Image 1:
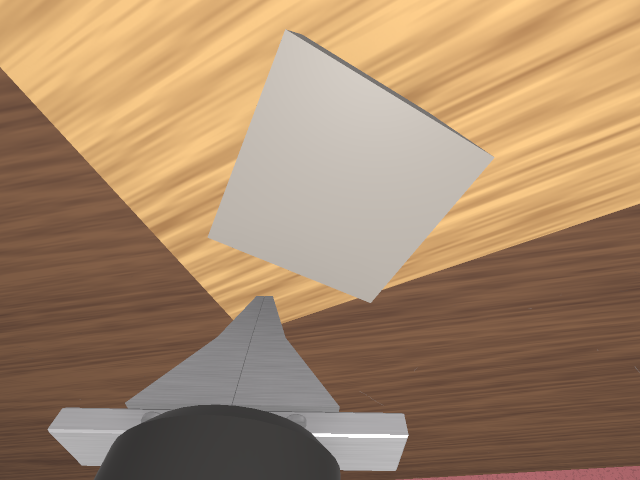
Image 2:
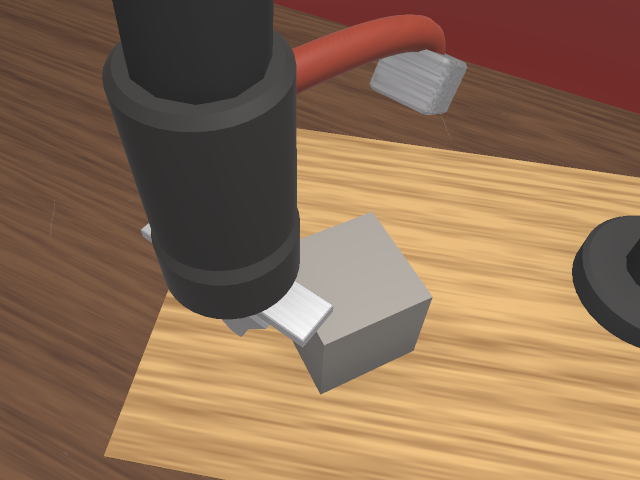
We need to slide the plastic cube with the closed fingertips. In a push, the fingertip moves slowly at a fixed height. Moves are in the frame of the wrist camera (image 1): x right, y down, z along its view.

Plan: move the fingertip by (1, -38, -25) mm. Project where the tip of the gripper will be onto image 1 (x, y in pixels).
(255, 203)

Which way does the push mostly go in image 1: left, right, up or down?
up

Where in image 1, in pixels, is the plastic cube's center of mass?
(335, 165)

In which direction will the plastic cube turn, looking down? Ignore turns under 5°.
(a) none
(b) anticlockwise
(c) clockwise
c
